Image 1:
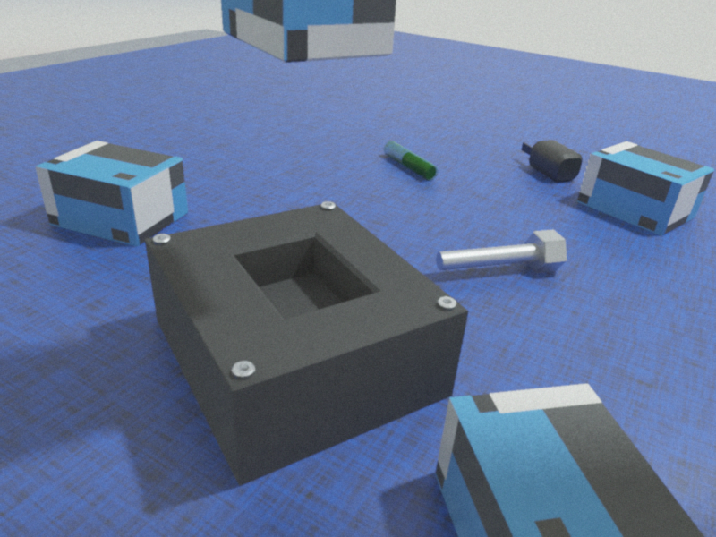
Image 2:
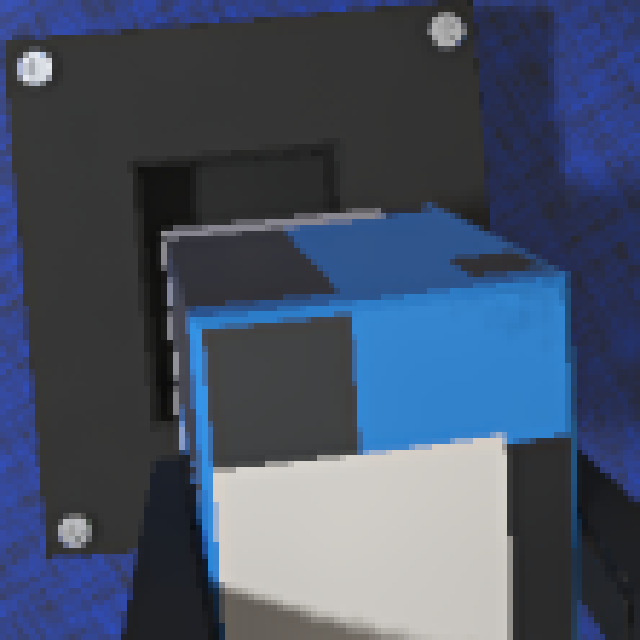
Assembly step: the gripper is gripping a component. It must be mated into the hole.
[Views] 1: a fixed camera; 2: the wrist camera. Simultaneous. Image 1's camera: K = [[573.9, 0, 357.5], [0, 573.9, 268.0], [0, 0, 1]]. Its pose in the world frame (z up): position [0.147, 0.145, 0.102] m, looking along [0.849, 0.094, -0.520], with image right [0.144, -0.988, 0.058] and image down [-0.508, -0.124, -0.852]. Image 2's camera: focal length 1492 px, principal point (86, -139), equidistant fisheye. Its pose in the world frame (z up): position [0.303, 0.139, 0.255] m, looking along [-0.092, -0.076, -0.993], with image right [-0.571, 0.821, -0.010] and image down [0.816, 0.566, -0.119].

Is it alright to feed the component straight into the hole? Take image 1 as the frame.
Yes. It's lined up and straight, so push it straight in.
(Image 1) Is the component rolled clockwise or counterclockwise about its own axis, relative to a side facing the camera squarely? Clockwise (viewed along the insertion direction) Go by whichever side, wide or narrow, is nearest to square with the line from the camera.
counterclockwise
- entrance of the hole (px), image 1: (301, 270)
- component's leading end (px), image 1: (303, 44)
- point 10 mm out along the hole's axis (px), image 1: (301, 246)
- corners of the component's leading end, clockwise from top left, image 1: (226, 33), (316, 30), (387, 56), (285, 62)
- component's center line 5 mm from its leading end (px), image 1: (303, 26)
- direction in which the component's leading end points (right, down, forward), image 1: [-0.05, 0.86, 0.52]
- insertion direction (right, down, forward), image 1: [-0.06, 0.85, 0.52]
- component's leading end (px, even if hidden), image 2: (309, 390)
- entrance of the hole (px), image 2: (248, 288)
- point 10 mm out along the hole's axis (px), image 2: (254, 297)
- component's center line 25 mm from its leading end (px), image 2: (339, 442)
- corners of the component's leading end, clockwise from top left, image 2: (170, 235), (421, 209), (439, 532), (195, 561)
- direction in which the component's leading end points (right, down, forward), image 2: [0.01, 0.11, 0.99]
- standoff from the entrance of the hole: 79.6 mm
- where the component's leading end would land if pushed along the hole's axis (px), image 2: (248, 288)
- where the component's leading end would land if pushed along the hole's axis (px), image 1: (301, 270)
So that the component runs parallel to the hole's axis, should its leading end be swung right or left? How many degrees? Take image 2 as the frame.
0°
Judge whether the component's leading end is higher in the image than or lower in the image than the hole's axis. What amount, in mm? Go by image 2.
0.1 mm lower
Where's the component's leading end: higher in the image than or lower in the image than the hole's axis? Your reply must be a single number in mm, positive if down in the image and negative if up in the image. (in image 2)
+0.1
